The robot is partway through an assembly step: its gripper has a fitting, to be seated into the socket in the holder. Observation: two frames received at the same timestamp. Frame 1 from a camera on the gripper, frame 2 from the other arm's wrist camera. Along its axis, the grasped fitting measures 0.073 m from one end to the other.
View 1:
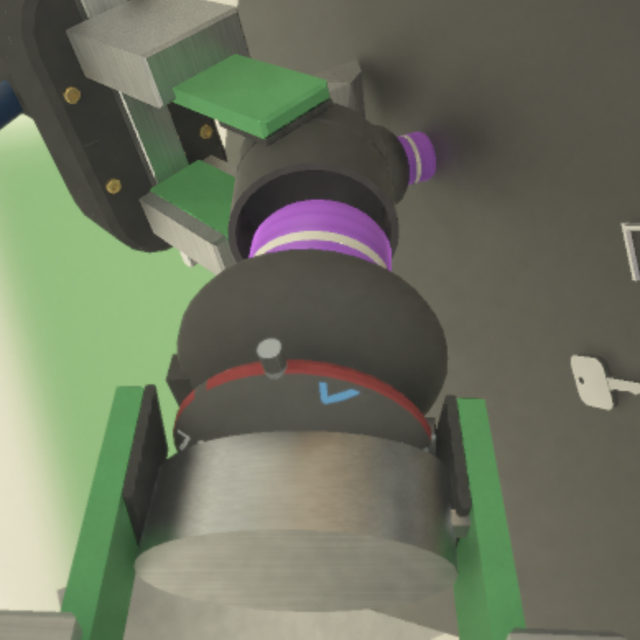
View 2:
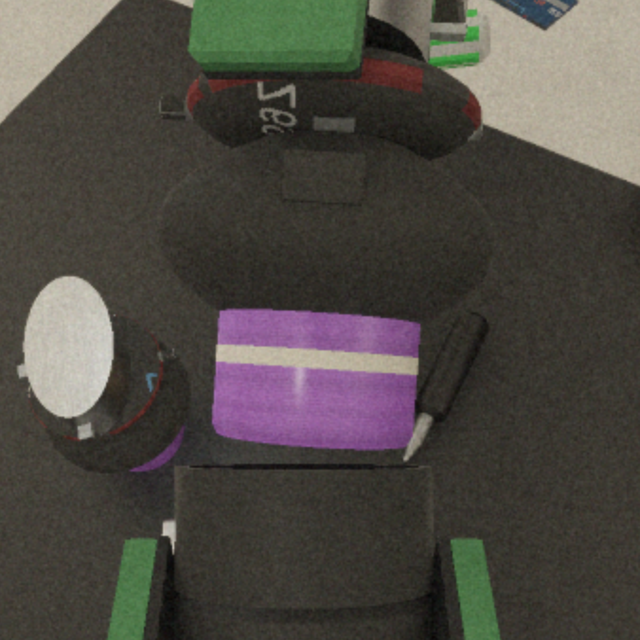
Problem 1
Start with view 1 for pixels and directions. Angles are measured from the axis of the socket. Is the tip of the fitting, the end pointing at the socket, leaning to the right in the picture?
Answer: Yes
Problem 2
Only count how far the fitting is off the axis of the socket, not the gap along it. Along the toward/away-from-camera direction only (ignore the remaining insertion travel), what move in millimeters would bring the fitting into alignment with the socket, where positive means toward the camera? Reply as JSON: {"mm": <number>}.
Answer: {"mm": 0.9}
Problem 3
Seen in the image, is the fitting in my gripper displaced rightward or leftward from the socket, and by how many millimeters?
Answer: Rightward, 1.8 mm
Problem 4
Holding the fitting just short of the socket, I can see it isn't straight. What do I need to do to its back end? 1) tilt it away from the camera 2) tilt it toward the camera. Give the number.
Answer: 2
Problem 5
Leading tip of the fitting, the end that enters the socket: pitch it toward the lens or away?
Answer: Away
